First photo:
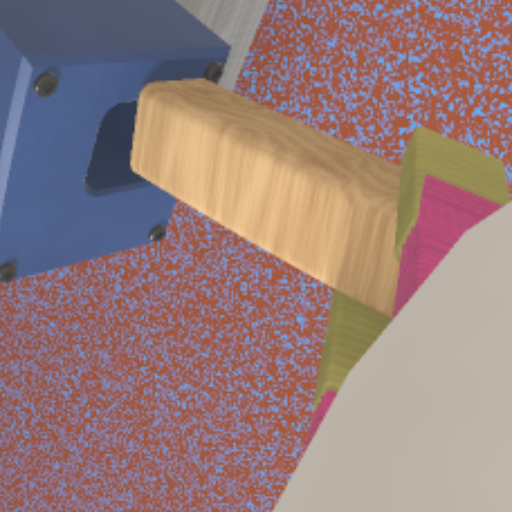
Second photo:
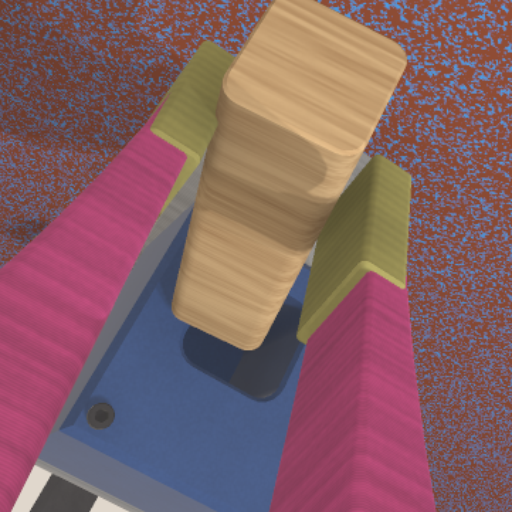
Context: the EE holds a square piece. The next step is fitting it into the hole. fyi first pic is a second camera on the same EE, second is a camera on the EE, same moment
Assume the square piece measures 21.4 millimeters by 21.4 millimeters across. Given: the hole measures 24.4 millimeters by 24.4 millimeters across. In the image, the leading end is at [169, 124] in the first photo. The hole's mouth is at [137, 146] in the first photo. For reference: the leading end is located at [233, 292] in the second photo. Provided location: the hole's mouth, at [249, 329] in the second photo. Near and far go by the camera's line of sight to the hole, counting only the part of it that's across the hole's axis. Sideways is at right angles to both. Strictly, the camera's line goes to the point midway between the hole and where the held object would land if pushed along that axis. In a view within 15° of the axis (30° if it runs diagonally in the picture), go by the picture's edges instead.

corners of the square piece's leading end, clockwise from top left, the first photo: [141, 84], [208, 79], [195, 159], [129, 171]
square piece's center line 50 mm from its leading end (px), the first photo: [336, 210]
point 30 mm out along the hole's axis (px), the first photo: [216, 225]
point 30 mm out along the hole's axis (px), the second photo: [302, 302]
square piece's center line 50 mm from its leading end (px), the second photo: [268, 201]
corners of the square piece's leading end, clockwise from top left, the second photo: [213, 234], [294, 274], [254, 353], [168, 312]
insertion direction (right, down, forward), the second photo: [-0.52, 0.35, 0.78]
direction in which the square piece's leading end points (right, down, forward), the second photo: [-0.32, 0.47, 0.82]
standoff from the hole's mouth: 4 mm
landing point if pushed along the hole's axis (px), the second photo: [227, 296]
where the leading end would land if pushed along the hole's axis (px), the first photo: [160, 115]
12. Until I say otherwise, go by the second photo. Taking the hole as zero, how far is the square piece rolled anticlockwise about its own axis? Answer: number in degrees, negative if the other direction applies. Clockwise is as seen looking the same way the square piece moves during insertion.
0
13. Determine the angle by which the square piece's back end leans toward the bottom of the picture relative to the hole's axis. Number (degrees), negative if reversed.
-12
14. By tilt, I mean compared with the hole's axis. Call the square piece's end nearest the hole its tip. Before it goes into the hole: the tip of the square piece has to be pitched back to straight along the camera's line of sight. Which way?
Toward the lens
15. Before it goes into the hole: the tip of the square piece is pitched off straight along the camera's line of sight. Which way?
Away from the lens
